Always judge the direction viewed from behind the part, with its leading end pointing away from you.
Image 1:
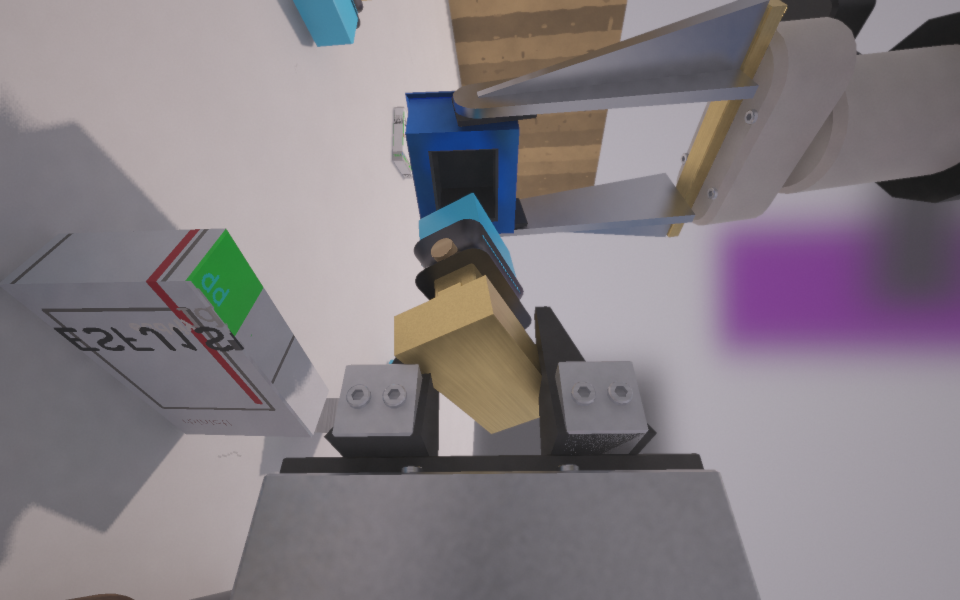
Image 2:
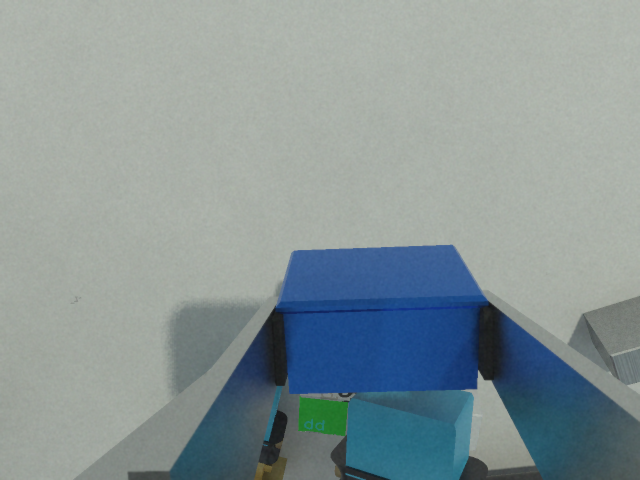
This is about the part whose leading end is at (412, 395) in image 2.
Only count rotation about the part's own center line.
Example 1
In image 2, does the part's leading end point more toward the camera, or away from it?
Toward
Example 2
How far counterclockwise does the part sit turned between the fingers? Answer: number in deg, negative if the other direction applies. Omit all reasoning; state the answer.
25.0
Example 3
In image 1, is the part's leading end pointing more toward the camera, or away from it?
Away
